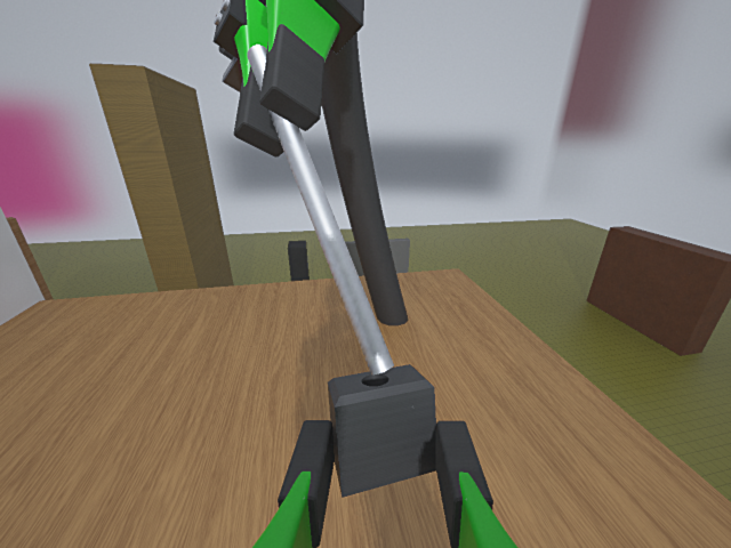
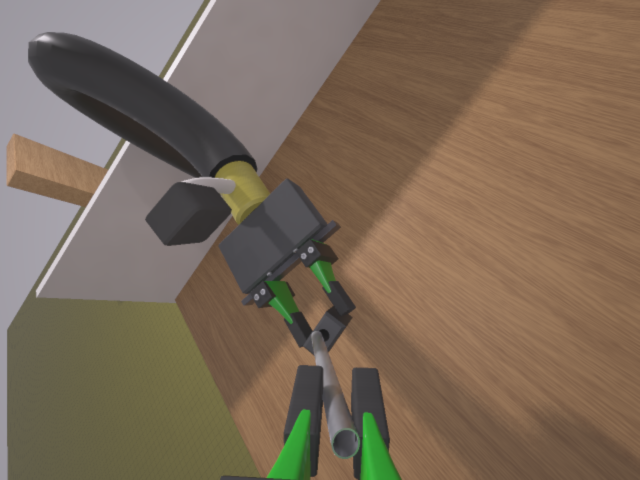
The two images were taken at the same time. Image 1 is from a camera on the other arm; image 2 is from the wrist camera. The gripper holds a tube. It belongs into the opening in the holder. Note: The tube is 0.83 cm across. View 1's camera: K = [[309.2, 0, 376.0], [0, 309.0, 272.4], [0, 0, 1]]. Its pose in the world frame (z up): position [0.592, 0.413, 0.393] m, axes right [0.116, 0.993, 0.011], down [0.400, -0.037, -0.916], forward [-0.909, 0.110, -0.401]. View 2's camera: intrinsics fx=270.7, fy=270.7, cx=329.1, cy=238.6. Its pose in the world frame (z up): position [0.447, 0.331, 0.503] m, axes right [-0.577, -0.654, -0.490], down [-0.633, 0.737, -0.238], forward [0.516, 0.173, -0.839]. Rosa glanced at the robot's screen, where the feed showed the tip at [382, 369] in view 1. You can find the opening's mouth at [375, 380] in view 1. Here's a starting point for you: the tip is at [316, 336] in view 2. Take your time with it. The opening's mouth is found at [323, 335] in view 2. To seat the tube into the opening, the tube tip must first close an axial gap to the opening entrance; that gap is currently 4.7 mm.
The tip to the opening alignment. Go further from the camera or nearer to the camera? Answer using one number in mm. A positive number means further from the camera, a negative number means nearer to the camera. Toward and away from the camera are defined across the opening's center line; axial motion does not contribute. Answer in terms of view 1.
3
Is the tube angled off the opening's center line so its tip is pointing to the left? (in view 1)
No
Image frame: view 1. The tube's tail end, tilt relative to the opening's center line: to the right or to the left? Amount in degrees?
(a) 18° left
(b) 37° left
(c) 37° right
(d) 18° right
a
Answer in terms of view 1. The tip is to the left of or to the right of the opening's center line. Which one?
Right
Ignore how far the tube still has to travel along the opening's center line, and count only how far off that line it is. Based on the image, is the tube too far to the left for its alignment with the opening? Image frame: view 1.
No
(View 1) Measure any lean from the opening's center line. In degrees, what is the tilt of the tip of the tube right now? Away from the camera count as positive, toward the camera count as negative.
-12°
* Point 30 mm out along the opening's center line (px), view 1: [369, 295]
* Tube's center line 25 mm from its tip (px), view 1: [355, 300]
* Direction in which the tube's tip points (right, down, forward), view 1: [0.37, 0.92, -0.10]
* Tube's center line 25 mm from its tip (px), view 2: [319, 345]
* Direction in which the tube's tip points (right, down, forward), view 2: [-0.11, 0.11, 0.99]
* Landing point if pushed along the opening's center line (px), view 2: [318, 334]
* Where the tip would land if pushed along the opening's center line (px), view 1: [383, 383]
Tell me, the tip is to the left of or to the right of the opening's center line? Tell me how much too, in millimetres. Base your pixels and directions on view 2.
4 mm left
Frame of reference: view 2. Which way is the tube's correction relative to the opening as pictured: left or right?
Right
